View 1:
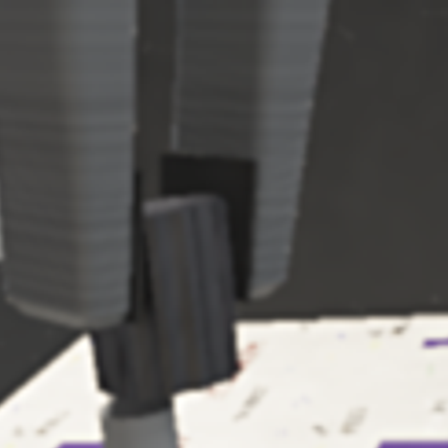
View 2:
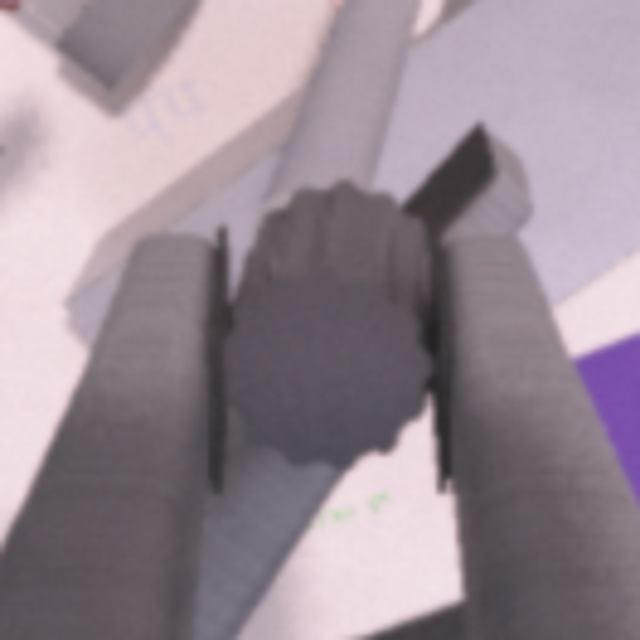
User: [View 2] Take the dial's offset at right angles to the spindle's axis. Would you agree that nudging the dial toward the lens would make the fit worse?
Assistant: No
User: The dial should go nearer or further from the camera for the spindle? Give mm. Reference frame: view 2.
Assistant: Nearer, 0.9 mm.
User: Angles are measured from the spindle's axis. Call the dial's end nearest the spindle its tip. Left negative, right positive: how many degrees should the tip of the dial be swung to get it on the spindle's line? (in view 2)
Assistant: 2°
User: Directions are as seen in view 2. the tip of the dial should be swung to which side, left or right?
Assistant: right
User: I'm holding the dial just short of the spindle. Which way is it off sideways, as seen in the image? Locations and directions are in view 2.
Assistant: Right.
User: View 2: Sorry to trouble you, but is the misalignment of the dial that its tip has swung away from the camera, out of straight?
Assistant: Yes
